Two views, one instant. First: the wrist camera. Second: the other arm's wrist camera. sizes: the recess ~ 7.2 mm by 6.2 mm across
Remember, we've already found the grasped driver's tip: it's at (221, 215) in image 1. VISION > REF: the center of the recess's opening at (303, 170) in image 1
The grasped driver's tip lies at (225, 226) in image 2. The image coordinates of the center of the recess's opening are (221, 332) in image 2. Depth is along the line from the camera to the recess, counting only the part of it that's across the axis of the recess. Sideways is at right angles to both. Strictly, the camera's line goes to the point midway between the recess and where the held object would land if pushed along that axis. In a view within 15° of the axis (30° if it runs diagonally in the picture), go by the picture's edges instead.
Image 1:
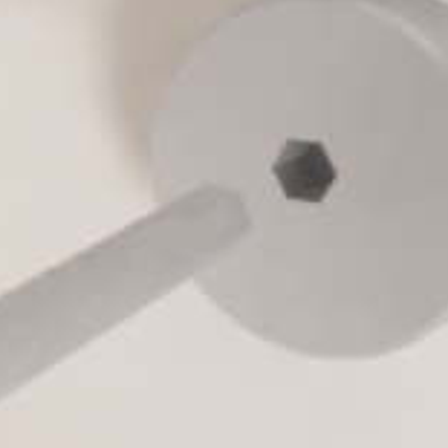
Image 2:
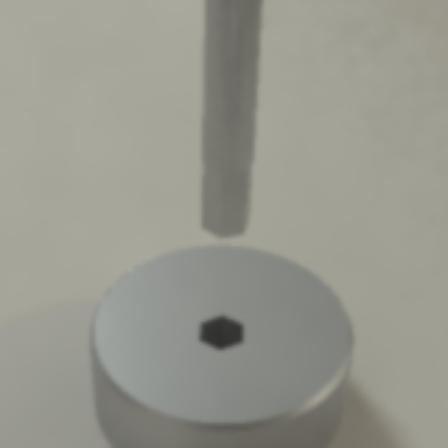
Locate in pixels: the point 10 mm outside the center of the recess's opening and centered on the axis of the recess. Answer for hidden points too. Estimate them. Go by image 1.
(257, 188)
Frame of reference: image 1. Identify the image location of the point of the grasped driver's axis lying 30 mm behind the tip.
(49, 317)
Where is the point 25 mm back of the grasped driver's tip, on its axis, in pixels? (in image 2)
(231, 45)
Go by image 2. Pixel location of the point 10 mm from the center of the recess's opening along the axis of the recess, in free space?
(223, 279)
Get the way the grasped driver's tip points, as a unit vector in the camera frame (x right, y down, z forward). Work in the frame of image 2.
[0.03, 0.70, 0.71]
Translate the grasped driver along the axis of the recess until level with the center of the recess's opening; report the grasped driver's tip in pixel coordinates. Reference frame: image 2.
(221, 326)
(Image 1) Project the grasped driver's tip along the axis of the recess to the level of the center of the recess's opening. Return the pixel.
(309, 181)
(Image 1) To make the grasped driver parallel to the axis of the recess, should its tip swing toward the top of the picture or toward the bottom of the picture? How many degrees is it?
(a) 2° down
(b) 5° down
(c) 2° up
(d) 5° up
b
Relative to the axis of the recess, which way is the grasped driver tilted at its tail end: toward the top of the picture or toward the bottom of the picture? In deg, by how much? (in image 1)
down, 5°
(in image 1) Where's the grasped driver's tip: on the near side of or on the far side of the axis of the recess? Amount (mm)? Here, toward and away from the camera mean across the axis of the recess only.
near side, 0.2 mm
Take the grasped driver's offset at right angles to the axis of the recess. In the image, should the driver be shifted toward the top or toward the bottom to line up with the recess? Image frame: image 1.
Toward the top
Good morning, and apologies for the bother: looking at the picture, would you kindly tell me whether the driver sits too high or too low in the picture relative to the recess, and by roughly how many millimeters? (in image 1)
Too low, by 1.1 mm
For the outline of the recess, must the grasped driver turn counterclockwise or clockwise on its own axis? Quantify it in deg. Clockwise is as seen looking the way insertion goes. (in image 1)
counterclockwise, 11°
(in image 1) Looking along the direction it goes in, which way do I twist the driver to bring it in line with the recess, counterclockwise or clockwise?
Twist it 11° counterclockwise.
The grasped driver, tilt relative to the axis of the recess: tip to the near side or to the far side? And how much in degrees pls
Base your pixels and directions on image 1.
far side, 1°
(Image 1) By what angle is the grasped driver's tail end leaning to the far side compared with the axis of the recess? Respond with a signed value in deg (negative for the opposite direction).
-1
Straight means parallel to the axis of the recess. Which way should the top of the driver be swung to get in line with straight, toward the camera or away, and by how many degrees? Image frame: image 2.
Toward the camera, 5°
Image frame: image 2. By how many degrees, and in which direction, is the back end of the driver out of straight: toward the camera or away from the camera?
5°, away from the camera
